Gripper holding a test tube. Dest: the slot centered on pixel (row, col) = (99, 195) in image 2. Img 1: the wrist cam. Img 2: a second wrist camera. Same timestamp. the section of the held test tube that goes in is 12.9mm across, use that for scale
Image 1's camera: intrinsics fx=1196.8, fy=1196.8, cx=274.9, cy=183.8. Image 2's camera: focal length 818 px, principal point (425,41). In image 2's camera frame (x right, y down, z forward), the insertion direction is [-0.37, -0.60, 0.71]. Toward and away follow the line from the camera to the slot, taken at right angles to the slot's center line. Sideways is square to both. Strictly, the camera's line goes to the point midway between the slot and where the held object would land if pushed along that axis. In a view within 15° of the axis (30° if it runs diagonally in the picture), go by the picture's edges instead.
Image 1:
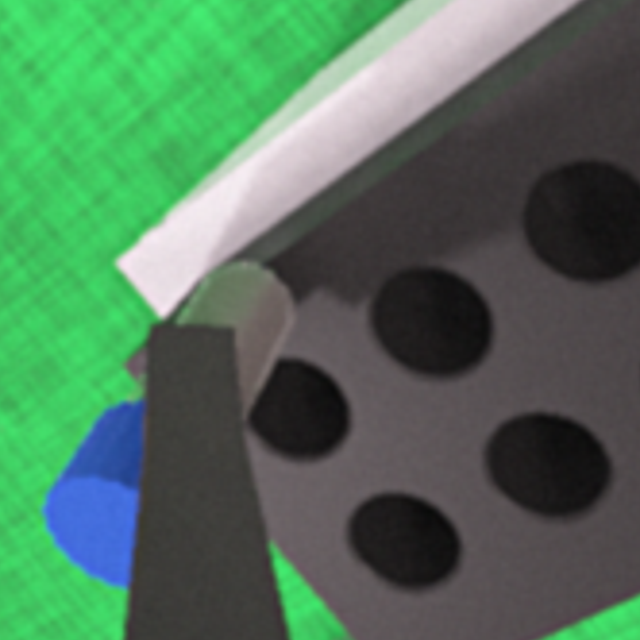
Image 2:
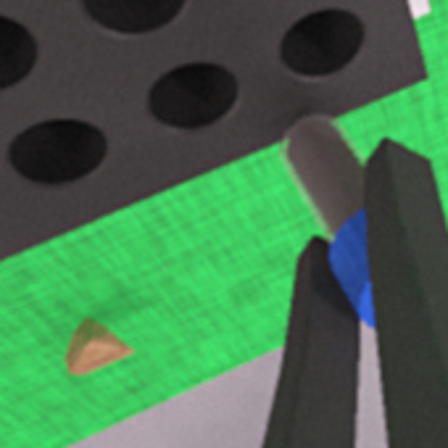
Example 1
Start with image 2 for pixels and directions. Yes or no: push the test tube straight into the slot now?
No. Swing the test tube's back end 7° left and 8° away from the camera, pivoting on its leading end. Move the test tube 17 mm left and 15 mm towards the camera. Then slide it straight in.
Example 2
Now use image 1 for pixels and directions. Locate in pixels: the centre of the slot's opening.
(429,324)
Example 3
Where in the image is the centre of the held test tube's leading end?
(250,299)
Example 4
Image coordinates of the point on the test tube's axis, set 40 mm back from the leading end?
(120,523)
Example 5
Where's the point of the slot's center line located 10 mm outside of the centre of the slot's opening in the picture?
(413,361)
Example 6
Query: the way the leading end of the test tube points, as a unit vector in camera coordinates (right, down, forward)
[0.32, -0.50, 0.81]
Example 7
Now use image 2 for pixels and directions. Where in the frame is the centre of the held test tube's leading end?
(310,140)
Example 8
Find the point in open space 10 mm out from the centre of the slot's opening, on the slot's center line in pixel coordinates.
(205,137)
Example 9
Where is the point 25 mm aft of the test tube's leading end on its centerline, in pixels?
(362,222)
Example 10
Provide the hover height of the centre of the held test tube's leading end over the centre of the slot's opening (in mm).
5 mm
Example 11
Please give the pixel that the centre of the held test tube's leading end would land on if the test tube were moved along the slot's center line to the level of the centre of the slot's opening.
(303,124)
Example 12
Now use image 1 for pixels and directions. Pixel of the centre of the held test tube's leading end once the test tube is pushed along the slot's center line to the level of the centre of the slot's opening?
(261,284)
